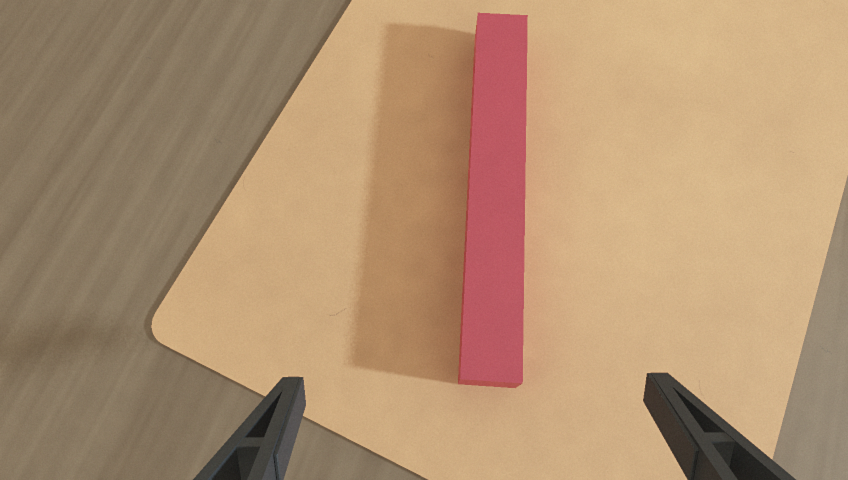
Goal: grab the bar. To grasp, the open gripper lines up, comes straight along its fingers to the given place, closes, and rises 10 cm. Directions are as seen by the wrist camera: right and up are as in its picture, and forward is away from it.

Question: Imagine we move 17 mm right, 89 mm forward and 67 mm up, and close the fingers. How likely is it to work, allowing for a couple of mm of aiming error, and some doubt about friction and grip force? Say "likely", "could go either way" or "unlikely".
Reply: likely

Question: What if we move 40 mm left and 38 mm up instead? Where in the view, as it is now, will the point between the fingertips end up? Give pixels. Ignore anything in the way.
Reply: (290, 214)

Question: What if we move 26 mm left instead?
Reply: (356, 388)
